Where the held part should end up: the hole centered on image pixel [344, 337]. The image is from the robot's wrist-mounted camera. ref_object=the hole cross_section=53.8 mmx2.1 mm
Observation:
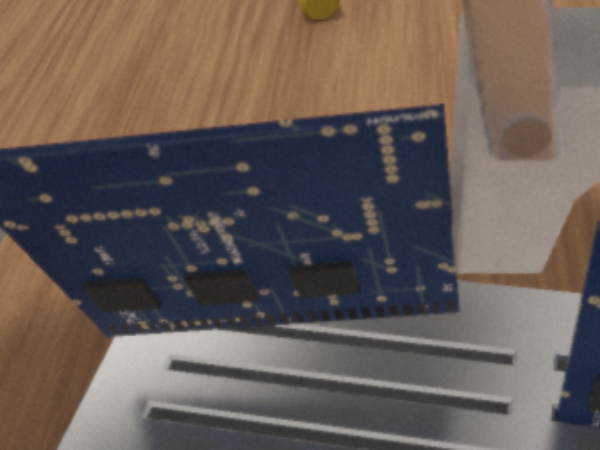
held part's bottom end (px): [279, 320]
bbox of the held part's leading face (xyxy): [112, 303, 455, 337]
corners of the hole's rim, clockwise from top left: [192, 314], [511, 352], [510, 362], [188, 323]
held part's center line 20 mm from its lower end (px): [244, 252]
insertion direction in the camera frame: [0.06, 0.69, 0.73]
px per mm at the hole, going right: 6.2
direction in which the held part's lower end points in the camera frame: [0.14, 0.48, 0.87]
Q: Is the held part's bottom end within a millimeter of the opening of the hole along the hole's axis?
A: no
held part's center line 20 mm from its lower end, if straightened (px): [259, 222]
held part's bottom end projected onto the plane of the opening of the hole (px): [287, 364]
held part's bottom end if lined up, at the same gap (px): [340, 293]
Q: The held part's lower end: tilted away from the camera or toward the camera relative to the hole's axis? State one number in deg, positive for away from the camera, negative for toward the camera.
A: 13
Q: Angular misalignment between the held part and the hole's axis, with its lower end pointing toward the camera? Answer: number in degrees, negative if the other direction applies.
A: -13
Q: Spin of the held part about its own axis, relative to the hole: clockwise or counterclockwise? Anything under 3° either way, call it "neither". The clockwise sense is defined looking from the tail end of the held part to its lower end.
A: counterclockwise
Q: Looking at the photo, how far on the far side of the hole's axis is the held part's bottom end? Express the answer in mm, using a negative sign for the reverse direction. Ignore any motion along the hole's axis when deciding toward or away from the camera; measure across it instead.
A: -4
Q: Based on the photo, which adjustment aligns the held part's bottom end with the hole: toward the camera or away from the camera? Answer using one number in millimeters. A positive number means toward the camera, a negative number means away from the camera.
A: -4
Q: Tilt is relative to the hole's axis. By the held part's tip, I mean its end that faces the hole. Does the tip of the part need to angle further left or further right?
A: Further left
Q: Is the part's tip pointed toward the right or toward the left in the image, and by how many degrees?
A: Toward the right, 7°
